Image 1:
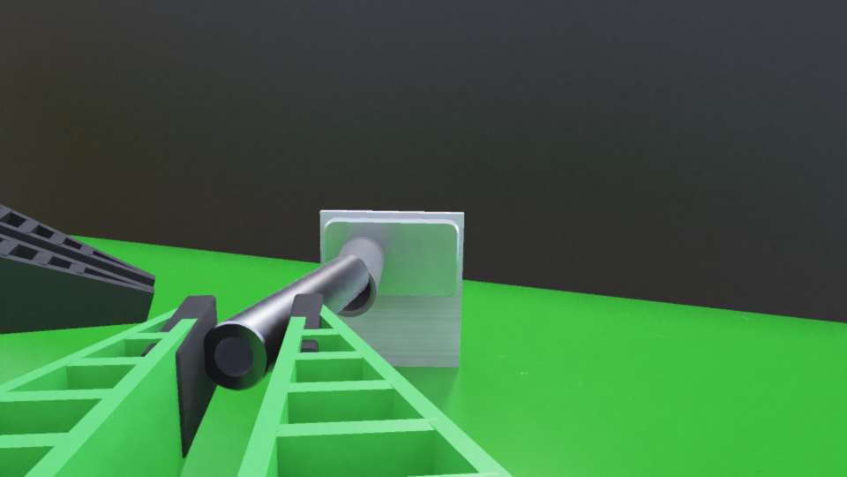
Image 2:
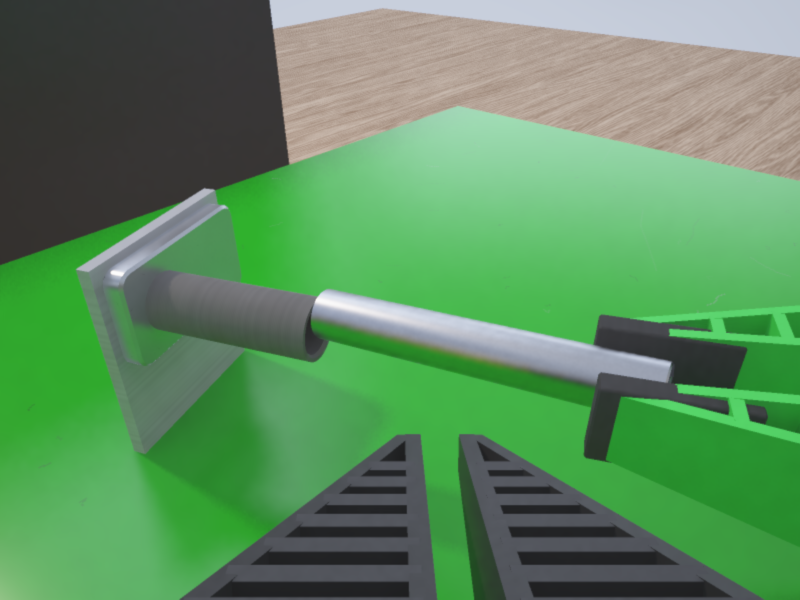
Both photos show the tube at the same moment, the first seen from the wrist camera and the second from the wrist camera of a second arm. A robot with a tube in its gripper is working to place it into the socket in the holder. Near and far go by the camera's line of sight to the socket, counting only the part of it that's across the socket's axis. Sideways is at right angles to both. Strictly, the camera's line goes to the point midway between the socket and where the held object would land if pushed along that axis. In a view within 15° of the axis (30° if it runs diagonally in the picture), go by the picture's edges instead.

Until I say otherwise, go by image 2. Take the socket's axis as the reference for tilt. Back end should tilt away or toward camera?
away
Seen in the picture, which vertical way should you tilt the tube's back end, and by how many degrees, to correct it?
Up, 2°
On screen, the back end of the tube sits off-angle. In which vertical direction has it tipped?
Down
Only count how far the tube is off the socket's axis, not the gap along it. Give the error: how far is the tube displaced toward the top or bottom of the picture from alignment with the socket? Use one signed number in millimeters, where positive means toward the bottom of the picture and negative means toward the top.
-5.1 mm
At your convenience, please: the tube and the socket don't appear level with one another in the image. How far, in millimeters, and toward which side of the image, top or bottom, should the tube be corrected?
Toward the bottom, 5.1 mm
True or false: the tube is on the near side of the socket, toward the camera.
True
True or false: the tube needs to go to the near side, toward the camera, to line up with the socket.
False
